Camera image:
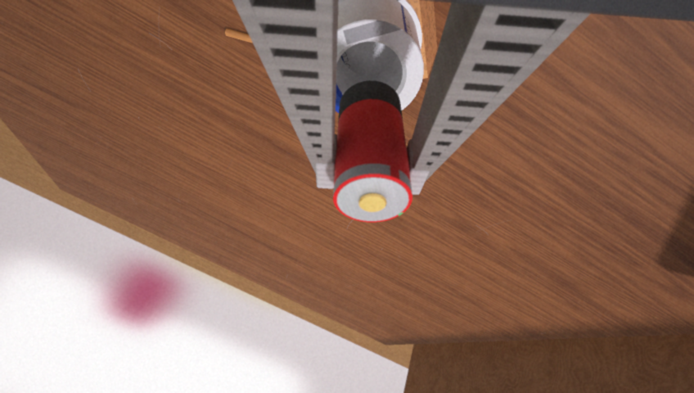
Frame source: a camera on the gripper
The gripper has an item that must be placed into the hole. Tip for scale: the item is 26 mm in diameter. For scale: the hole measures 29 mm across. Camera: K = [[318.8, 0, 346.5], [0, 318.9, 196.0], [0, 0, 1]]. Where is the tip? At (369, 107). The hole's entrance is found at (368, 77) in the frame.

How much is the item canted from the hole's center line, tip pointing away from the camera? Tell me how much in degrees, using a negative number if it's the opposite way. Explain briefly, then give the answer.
If it were straight, the item would be seen about 35° from end-on
It's seen about 36° from end-on
Its back end leans 36 - 35 = 1° farther from the camera, so its tip points closer to the camera
Answer: -1
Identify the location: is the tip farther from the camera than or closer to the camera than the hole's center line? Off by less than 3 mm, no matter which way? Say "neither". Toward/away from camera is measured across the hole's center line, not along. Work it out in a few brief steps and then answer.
Tip at (369, 107), hole at (368, 77)
Gap along the axis ≈ 10.2 mm
Pushed straight in, it lands at (369, 93)
Its miss has a component of 16.5 px farther from the camera
Scale that way ≈ 2.08 px/mm
Offset = 16.5 / 2.08 = 7.9 mm
Answer: farther
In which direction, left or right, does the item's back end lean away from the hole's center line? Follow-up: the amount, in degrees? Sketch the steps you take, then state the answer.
Tip at (369, 107)
50 mm back along its center line: (372, 201)
If it were straight, that would be at (369, 198)
The difference has a component of 3.3 px right
At about 3.07 px/mm, that's 3.3 / 3.07 = 1.1 mm
Its back end leans asin(1.1 / 50) = 1° that way, so its tip points left
Answer: 1° right
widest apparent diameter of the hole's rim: 68 px
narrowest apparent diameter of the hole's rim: 63 px
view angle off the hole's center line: 30°
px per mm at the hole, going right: 2.4
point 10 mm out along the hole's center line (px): (368, 90)
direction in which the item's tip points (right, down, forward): [0.03, -0.79, 0.62]
